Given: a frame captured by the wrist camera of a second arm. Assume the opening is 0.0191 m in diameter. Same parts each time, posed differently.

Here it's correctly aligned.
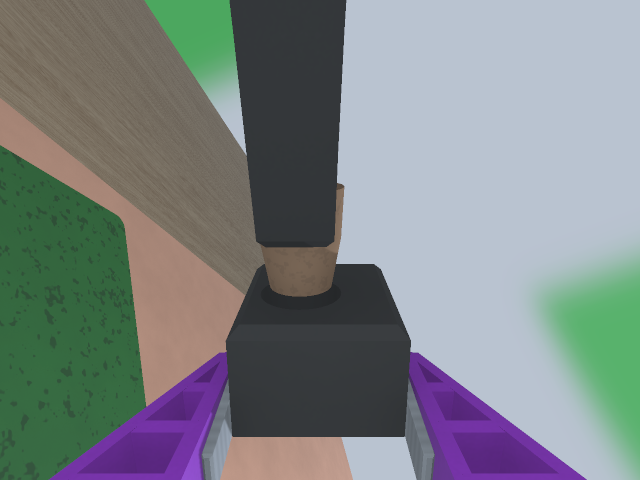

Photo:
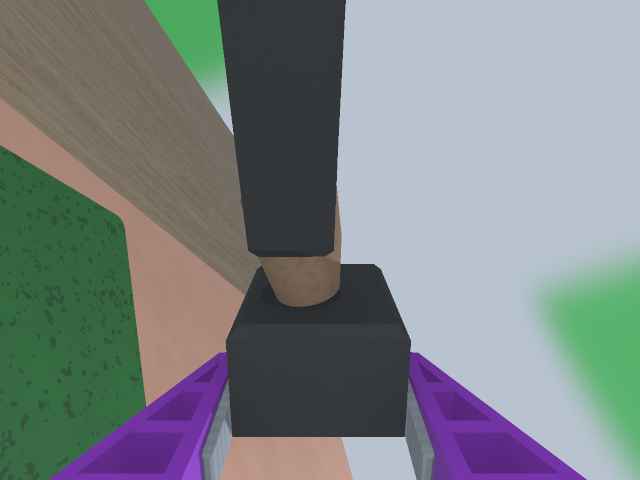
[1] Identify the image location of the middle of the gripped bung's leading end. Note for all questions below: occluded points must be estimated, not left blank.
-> (307, 288)
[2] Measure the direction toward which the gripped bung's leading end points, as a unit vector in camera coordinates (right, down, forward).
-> [0.16, 0.91, 0.39]
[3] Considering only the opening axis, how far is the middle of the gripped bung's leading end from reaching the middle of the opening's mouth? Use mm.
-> 3 mm
